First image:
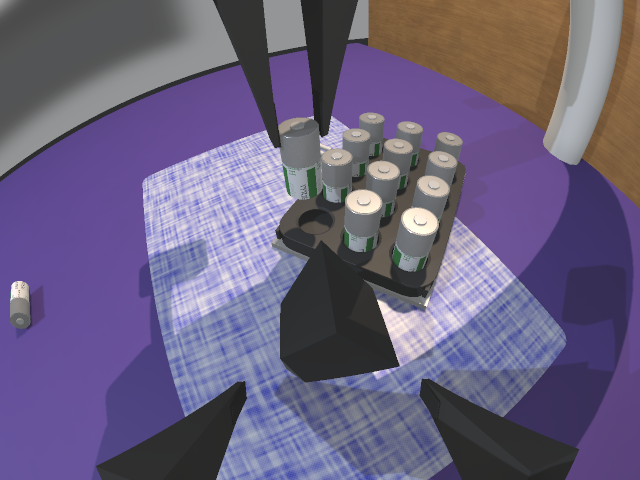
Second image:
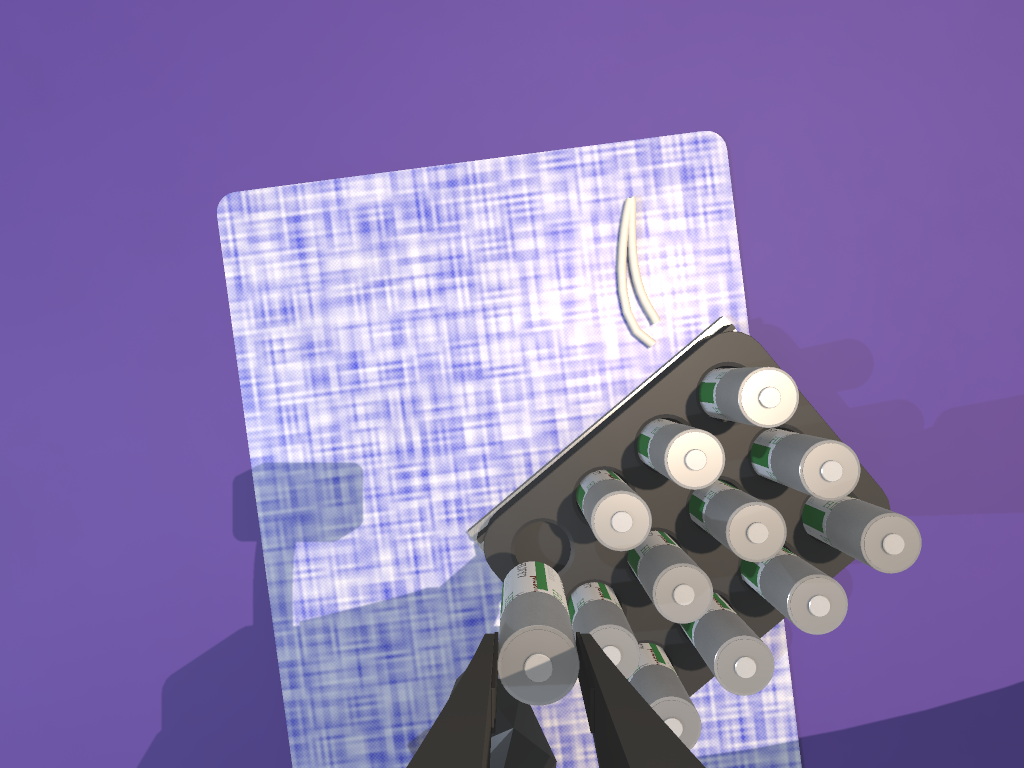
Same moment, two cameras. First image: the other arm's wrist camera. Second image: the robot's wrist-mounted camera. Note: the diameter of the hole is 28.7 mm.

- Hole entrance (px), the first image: (315, 220)
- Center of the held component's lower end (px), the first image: (304, 187)
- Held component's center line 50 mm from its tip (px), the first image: (297, 126)
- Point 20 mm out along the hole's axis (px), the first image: (313, 202)
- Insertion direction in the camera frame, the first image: [0.05, 0.64, 0.77]
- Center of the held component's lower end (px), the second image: (532, 591)
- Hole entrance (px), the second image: (542, 550)
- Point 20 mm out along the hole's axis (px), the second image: (545, 566)
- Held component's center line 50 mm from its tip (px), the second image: (538, 666)
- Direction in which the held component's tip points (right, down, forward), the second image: [0.01, -0.03, 1.00]
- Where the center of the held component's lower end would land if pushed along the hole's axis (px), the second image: (529, 555)
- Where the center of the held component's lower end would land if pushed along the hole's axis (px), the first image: (308, 224)
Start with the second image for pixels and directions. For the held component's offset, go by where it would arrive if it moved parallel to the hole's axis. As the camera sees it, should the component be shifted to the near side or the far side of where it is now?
the near side
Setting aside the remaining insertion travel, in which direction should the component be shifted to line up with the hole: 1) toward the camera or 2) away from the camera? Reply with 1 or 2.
1
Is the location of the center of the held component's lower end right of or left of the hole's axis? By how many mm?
Left, 7.1 mm
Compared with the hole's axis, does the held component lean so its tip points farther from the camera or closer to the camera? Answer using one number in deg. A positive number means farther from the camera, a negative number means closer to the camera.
-1
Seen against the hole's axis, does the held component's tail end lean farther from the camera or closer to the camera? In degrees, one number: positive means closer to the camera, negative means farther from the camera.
-1
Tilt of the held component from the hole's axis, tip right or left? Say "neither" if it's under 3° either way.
neither
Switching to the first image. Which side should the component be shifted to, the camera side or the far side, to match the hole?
The far side, 4.6 mm.
